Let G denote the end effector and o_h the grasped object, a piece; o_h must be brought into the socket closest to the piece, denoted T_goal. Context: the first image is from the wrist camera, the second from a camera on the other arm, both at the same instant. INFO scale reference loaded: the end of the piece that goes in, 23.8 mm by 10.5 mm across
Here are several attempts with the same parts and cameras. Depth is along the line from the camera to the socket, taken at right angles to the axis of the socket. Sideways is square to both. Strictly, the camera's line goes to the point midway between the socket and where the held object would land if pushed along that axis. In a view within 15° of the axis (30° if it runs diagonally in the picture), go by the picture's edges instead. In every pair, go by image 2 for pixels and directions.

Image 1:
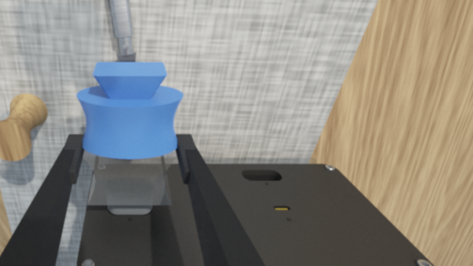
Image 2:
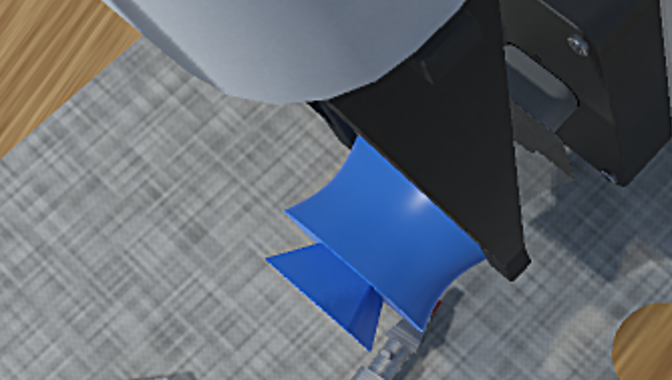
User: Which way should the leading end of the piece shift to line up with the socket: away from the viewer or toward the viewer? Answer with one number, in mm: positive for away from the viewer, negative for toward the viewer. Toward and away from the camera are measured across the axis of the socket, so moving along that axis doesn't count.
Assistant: 0
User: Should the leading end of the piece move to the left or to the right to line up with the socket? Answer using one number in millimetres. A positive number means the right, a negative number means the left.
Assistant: 0
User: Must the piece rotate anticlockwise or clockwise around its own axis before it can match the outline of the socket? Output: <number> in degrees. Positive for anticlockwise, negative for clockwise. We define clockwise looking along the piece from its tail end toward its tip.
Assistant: 0.0

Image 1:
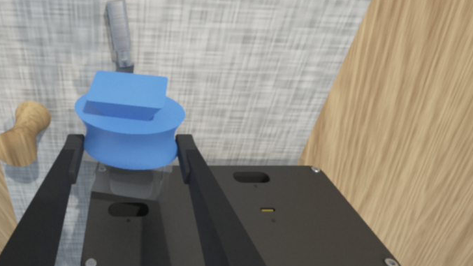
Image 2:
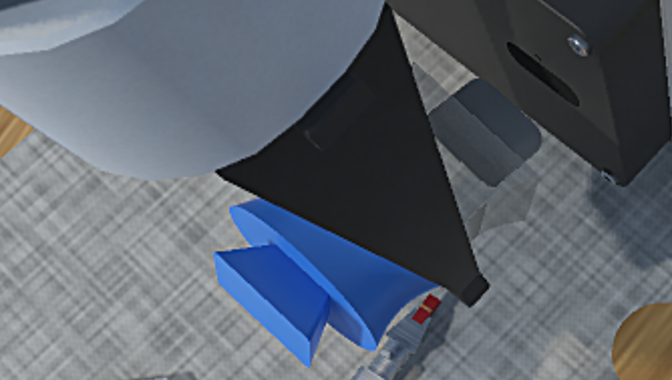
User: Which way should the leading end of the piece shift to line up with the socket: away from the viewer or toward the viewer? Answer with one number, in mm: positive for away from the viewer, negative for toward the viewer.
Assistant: -5
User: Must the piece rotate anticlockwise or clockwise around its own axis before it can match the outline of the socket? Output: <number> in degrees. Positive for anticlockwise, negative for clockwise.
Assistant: 10.1

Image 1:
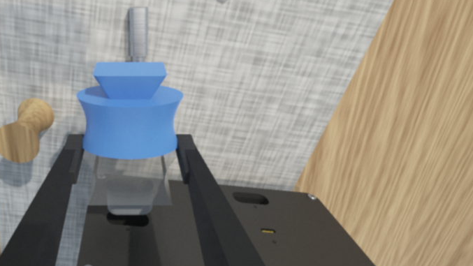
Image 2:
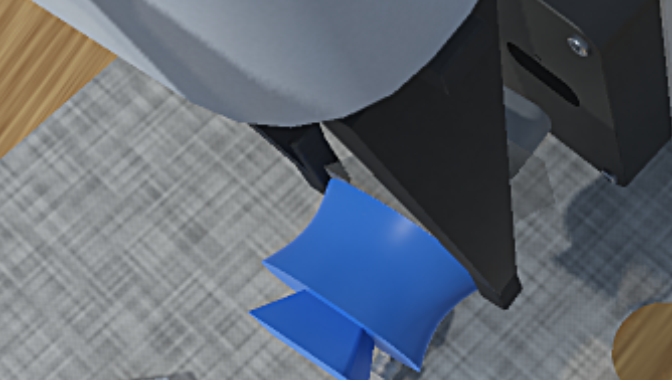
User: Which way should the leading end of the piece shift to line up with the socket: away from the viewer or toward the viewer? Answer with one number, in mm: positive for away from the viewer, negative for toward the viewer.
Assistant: 2
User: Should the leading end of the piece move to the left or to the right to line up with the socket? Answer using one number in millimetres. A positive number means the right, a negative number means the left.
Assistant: 1
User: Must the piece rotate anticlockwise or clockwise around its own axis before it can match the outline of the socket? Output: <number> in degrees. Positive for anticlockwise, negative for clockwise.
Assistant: 0.0
